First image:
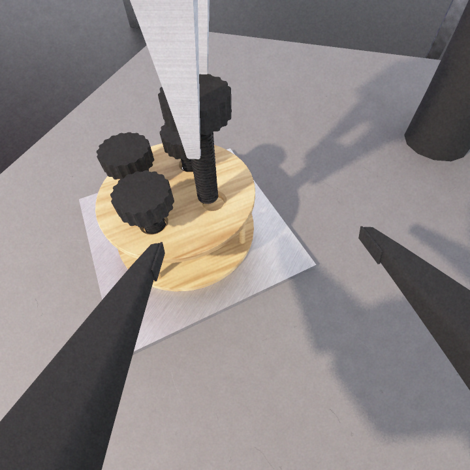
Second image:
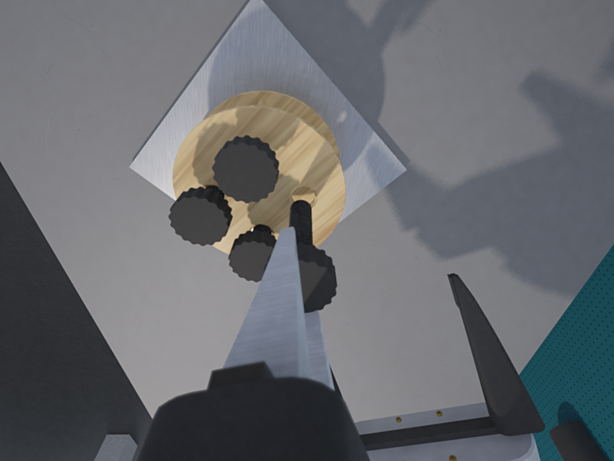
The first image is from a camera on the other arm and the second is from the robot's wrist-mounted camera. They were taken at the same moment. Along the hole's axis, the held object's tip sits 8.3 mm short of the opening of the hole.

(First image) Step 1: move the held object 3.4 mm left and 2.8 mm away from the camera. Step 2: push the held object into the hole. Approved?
Not yet. That move goes the wrong way. Shift the held object 3.4 mm right and 2.8 mm away from the camera. Then slide it straight in.
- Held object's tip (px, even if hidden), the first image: [207, 196]
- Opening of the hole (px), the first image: [212, 200]
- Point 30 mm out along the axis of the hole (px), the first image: [209, 171]
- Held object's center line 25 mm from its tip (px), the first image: [204, 171]
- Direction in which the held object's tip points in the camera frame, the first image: [0.01, 0.58, 0.81]
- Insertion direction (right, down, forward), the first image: [0.02, 0.58, 0.81]
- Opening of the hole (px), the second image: [303, 198]
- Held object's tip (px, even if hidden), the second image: [300, 208]
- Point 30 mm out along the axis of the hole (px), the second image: [302, 220]
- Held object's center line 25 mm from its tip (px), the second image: [300, 227]
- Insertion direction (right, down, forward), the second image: [0.00, -0.57, 0.82]
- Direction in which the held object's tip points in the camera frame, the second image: [-0.01, -0.56, 0.83]
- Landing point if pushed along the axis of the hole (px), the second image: [301, 203]
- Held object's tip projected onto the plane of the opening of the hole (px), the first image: [209, 203]
